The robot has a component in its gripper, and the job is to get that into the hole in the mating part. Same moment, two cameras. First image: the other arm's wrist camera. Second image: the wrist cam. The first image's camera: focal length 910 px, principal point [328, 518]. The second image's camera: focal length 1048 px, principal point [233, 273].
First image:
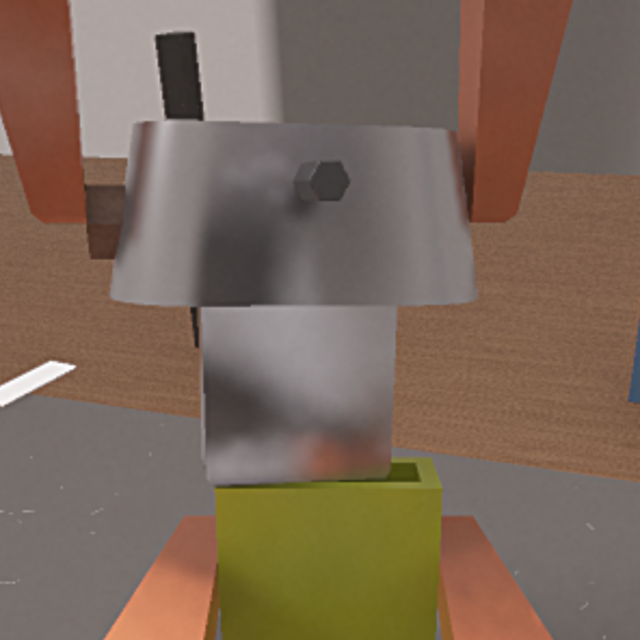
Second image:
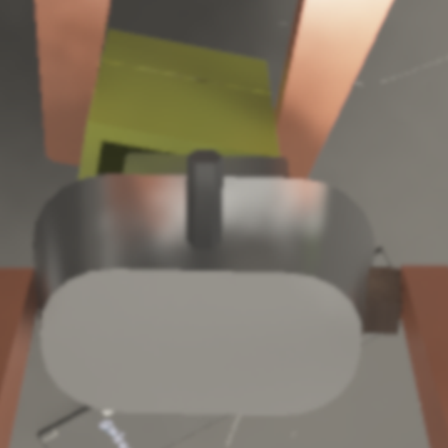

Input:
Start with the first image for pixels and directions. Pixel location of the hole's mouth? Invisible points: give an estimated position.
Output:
[328, 472]
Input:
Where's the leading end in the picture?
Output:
[295, 472]
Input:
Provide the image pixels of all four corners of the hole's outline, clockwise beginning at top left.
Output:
[241, 462], [415, 462], [421, 482], [235, 482]
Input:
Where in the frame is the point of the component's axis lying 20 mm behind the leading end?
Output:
[295, 330]
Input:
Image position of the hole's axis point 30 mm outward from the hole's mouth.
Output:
[328, 255]
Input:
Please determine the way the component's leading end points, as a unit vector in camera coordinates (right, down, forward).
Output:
[-0.02, 0.94, 0.34]
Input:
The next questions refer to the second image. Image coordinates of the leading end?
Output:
[207, 179]
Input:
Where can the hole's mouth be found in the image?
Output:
[176, 180]
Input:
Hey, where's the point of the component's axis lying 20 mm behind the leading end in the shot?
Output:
[204, 243]
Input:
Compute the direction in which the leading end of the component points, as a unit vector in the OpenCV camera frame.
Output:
[-0.01, -0.54, 0.84]
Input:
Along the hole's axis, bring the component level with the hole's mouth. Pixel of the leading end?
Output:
[207, 177]
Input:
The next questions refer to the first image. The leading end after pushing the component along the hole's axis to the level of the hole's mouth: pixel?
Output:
[295, 475]
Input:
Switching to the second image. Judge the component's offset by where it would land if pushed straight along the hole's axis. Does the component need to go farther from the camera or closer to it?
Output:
Farther from the camera, by 0.7 mm.
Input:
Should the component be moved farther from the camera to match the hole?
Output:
Yes
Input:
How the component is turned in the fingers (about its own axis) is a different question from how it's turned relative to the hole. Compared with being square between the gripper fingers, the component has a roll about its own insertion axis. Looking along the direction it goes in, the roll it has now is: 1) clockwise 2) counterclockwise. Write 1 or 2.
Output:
1
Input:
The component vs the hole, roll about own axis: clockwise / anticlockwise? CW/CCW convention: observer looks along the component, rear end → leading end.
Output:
Anticlockwise
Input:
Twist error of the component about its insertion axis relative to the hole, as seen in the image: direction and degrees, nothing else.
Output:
counterclockwise 11°
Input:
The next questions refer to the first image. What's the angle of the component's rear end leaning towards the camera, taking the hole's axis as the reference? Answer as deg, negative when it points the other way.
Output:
-1
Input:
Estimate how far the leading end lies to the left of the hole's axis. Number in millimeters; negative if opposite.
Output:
+4.8
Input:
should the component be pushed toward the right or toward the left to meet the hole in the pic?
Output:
toward the right
